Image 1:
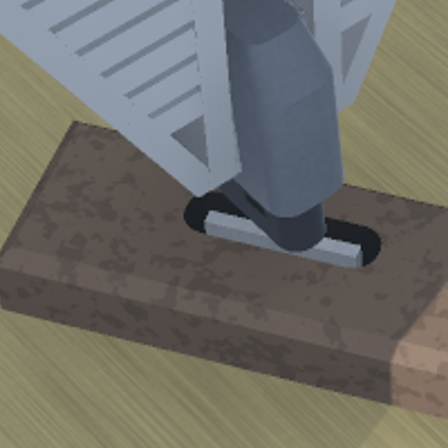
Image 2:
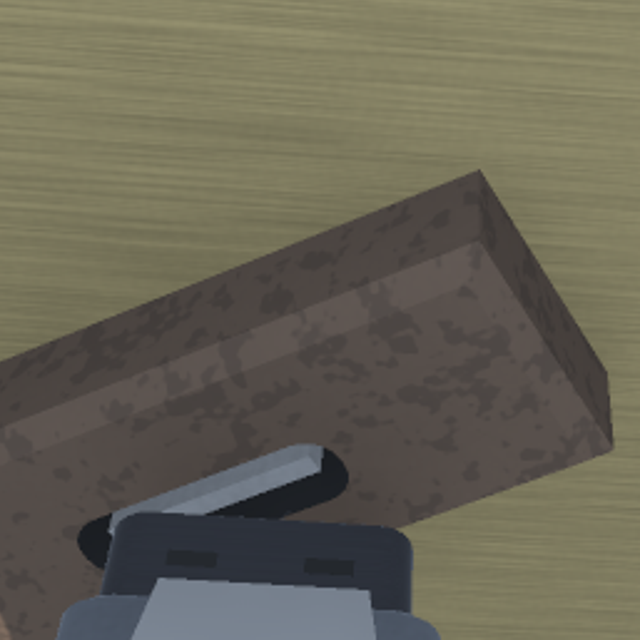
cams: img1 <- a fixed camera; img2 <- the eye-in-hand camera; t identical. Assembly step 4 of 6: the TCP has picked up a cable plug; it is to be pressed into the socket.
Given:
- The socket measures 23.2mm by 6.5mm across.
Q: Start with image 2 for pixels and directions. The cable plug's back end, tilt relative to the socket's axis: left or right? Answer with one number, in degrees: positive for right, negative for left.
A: +1
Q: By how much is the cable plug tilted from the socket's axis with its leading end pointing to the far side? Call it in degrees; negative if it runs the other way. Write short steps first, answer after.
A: If it were straight, the cable plug would be seen about 51° from end-on
It's seen about 49° from end-on
Its back end leans 51 - 49 = 2° to the near side, so its leading end points to the far side
Answer: +2
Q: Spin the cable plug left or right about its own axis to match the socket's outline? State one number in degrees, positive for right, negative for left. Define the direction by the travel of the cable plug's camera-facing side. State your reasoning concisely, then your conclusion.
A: Across its leading end, its midline runs from (114, 535) to (411, 553)
Matched to the socket, that would run from (136, 595) to (395, 492)
So it's rolled about 33° right
Answer: -33
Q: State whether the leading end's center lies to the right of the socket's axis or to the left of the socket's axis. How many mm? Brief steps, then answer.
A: Leading end at (264, 544), socket at (211, 510)
Gap along the axis ≈ 3.2 mm
Pushed straight in, it lands at (269, 509)
Its miss has a component of 56.8 px right
Scale that way ≈ 12.91 px/mm
Offset = 56.8 / 12.91 = 4.4 mm
Answer: 4.4 mm right
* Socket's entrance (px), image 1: (282, 229)
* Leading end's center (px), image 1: (253, 190)
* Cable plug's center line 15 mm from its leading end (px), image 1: (240, 99)
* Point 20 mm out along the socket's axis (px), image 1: (273, 107)
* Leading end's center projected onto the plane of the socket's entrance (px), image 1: (254, 208)
